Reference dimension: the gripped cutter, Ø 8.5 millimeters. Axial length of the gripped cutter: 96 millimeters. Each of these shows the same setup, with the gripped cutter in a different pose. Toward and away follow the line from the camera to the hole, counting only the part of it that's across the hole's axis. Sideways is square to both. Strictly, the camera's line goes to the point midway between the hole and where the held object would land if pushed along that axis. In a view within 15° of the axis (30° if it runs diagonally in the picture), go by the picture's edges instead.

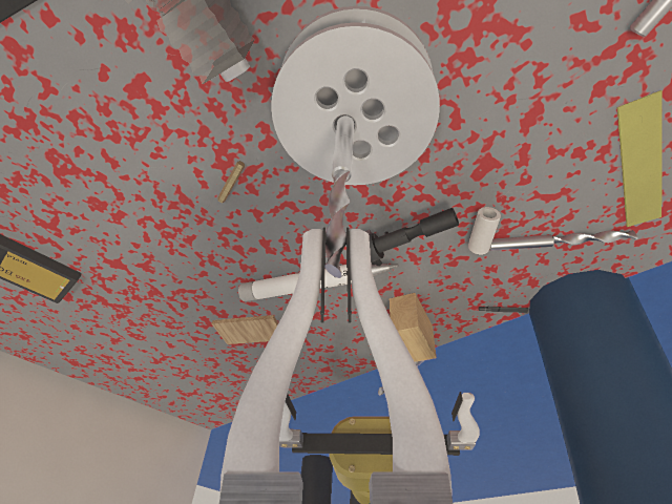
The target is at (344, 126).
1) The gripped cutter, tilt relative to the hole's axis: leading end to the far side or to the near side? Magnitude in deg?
near side, 1.3°
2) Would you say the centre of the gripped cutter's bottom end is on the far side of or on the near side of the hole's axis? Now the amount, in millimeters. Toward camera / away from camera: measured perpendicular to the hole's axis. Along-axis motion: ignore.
near side, 2 mm
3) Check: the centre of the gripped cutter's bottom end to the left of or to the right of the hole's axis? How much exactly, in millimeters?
0 mm
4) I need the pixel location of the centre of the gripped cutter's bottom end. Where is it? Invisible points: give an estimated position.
(345, 123)
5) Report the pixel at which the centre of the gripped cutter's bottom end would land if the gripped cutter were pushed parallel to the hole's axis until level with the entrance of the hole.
(345, 121)

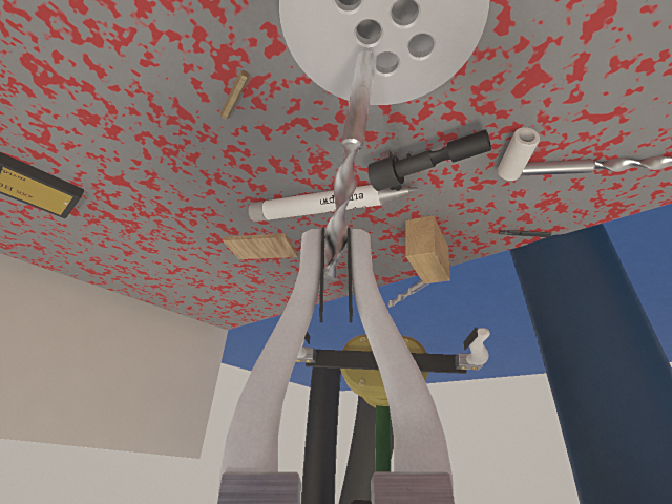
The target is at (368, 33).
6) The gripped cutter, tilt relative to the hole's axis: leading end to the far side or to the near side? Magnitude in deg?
near side, 12.6°
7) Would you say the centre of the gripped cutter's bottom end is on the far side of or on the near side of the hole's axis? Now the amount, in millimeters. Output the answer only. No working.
far side, 6 mm
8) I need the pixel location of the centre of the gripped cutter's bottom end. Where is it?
(367, 57)
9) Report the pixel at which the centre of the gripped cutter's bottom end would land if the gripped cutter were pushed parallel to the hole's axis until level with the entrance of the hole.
(367, 47)

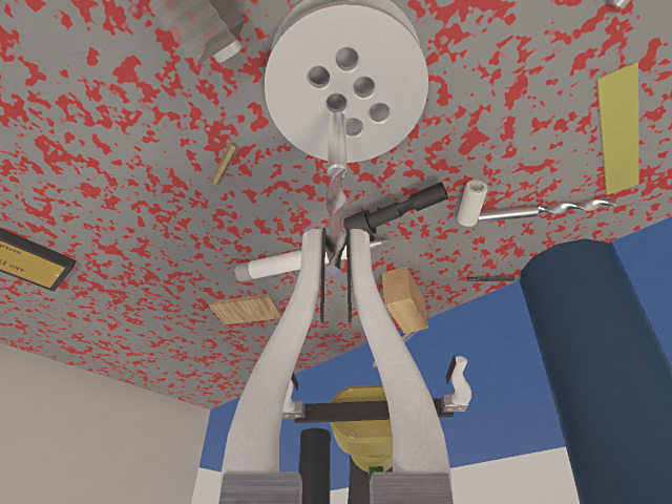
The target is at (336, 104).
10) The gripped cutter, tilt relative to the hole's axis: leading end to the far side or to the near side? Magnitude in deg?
0.0°
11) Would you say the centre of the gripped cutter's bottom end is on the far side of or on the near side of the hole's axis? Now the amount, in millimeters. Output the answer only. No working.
0 mm
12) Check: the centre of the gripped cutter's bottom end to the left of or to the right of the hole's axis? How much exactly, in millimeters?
right, 1 mm
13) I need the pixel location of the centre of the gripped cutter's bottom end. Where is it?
(337, 118)
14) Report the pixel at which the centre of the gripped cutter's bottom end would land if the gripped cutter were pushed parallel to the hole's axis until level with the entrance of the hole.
(337, 104)

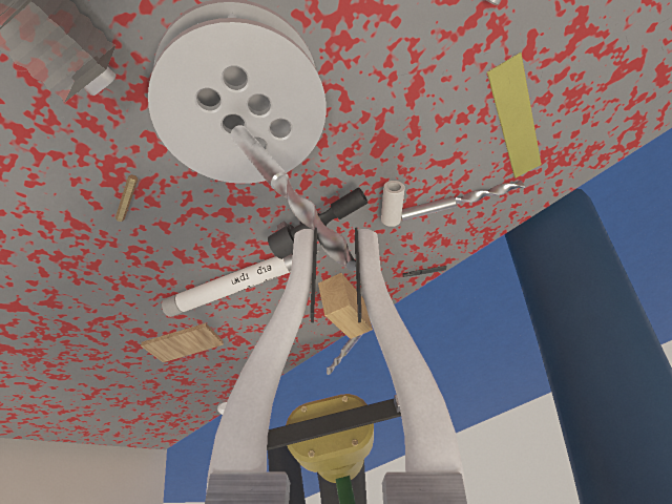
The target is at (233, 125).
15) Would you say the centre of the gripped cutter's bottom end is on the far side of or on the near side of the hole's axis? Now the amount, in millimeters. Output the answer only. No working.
near side, 1 mm
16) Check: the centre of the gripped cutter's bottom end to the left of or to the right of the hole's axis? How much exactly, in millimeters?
right, 2 mm
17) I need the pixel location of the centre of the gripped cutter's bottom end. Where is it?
(238, 133)
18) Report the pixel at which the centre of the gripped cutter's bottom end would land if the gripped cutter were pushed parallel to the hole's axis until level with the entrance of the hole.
(237, 122)

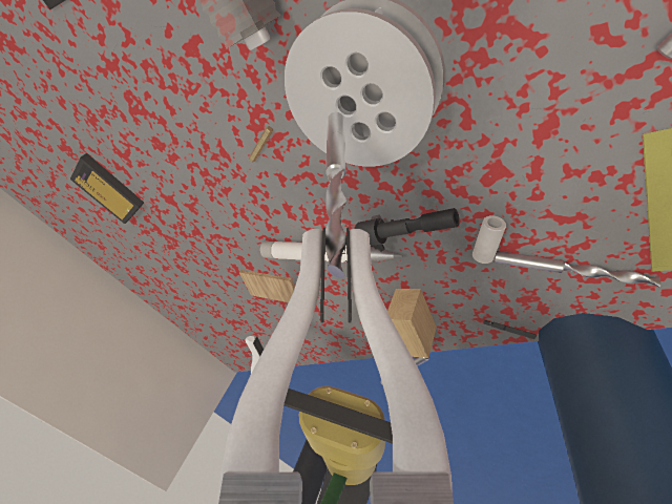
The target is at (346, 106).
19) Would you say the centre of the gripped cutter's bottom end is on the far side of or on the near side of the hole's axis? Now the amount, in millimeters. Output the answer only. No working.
near side, 5 mm
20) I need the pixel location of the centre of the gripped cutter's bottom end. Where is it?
(335, 119)
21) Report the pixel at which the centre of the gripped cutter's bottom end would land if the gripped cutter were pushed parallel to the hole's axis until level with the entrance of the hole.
(351, 98)

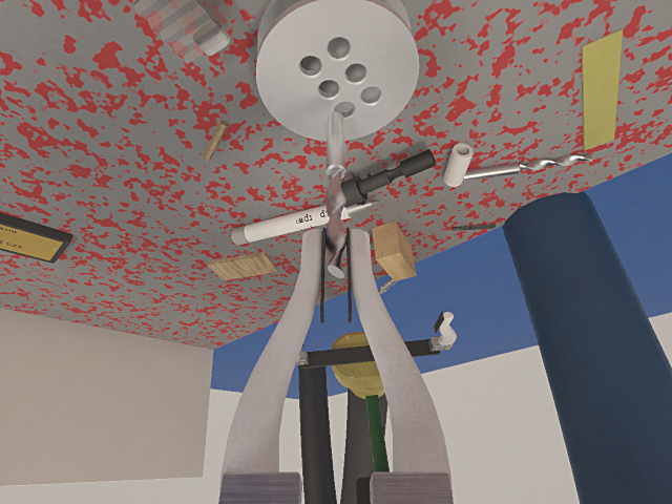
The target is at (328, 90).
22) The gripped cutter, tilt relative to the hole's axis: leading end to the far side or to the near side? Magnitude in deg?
far side, 11.3°
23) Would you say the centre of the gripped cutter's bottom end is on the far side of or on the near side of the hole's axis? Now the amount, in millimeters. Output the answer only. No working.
0 mm
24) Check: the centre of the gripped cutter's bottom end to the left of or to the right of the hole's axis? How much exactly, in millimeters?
right, 2 mm
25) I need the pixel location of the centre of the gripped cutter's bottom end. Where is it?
(335, 119)
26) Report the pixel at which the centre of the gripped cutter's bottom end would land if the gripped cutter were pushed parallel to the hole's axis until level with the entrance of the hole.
(333, 90)

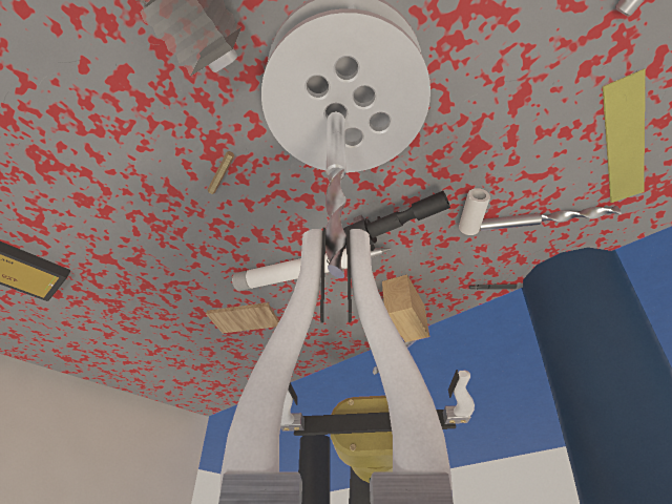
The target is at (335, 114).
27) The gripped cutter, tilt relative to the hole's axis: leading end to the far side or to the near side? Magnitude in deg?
0.0°
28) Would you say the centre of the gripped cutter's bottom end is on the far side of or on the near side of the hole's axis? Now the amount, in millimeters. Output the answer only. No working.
0 mm
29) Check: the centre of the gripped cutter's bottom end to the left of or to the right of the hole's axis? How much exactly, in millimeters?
0 mm
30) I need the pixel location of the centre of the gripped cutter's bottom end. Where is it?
(335, 119)
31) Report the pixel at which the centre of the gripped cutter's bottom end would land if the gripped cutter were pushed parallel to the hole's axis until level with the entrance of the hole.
(335, 114)

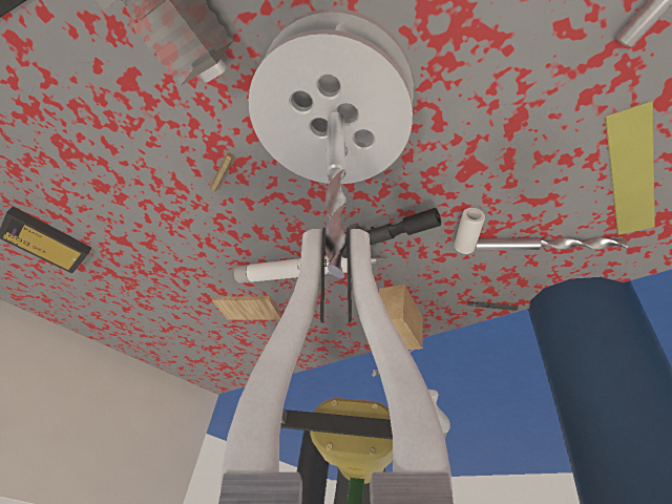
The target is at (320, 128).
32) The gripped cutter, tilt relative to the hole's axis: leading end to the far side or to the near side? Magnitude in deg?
far side, 3.3°
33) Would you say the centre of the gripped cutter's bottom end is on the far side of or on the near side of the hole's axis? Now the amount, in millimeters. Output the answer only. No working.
near side, 9 mm
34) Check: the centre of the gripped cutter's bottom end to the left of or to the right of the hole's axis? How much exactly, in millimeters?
right, 6 mm
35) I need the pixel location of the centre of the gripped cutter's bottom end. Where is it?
(335, 119)
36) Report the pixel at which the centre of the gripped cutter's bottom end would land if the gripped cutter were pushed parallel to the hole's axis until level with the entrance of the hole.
(336, 116)
